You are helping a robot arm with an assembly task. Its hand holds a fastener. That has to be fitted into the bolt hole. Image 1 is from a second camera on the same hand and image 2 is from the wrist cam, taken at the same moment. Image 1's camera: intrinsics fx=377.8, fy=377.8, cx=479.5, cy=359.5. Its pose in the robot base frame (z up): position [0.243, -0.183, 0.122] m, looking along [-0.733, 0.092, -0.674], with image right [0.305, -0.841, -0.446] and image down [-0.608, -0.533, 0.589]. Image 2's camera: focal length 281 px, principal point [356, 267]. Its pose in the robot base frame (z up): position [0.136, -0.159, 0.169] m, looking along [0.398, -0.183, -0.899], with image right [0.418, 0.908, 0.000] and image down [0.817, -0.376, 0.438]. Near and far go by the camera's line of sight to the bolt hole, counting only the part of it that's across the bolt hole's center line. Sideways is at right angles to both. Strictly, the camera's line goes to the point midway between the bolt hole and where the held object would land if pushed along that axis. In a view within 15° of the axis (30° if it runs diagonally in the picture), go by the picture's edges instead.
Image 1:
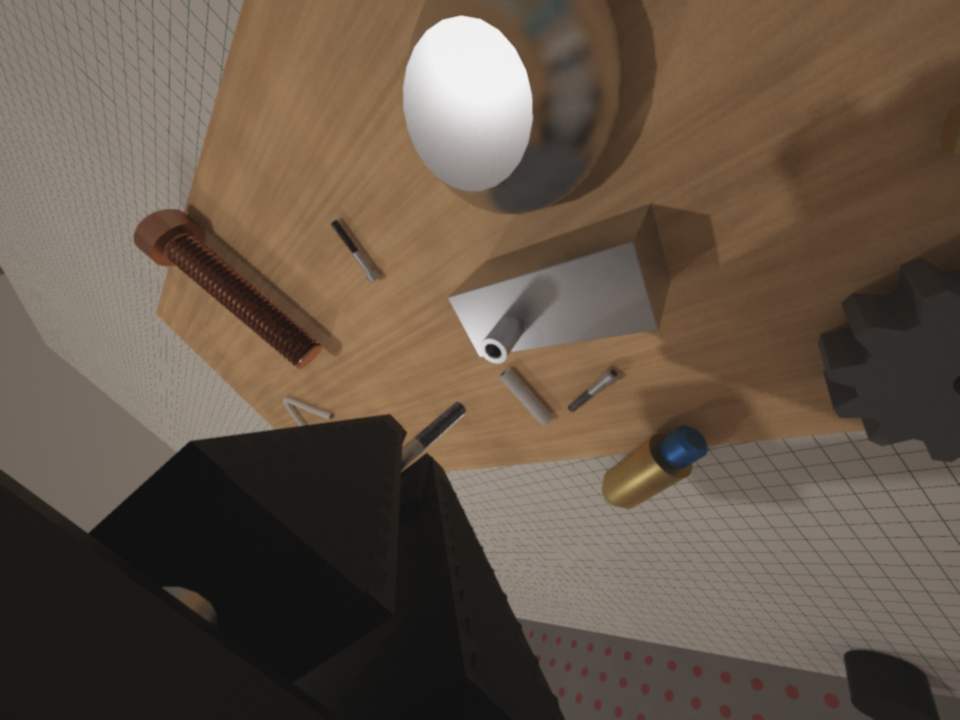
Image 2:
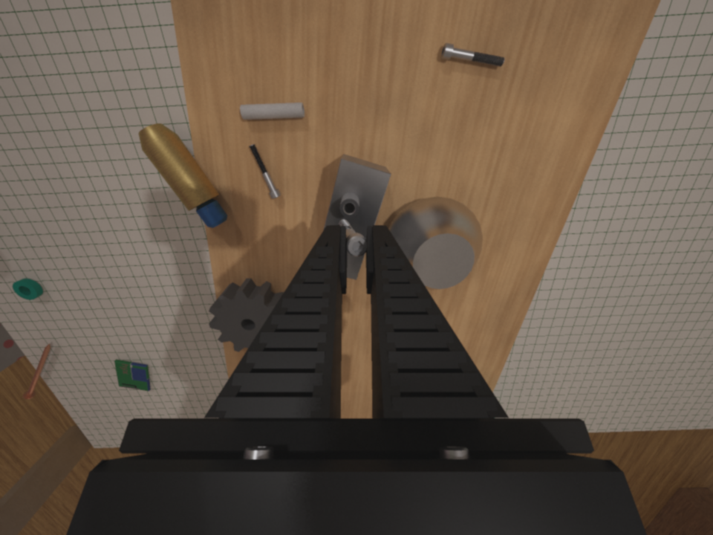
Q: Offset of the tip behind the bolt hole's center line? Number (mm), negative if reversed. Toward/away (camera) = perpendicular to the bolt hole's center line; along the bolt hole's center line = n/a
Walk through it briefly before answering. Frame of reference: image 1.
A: Image 1: tip at [460, 407], bolt hole at [493, 351]
Image 2: tip at [343, 224], bolt hole at [349, 208]
Let g be the gap along the axis, d the offset away from image 1's camera, and s the offset to the right in image 1
s ≈ 1.9 mm
In image 1 it looks 16.4 mm out along the axis: 0.71 g + 0.7 d - 0.01 s = 16.4
In image 2 it looks 6.2 mm out along the axis: 0.24 g - 0.88 d + 0.41 s = 6.2
Solving: g = 23.0 mm, d = 0.1 mm
Answer: +0.1
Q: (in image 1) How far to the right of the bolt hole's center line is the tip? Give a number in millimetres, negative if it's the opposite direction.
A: +1.9
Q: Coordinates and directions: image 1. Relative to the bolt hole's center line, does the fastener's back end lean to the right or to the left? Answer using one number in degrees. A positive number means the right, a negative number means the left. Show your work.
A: Tip at [460, 407]
10 mm back along its center line: [433, 430]
If it were straight, that would be at [440, 436]
The difference has a component of 8.2 px to the left
At about 4.21 px/mm, that's 8.2 / 4.21 = 1.9 mm
Its back end leans asin(1.9 / 10) = 11° that way, so its tip points to the right
Answer: -11
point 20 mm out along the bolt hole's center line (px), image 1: [460, 395]
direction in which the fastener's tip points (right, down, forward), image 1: [0.60, -0.47, 0.64]
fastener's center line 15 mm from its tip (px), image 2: [349, 234]
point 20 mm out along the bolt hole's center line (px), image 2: [348, 221]
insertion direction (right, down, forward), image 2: [0.00, -0.44, 0.90]
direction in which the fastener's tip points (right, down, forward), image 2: [-0.18, -0.35, 0.92]
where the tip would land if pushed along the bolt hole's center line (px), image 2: [345, 209]
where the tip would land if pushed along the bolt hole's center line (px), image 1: [497, 355]
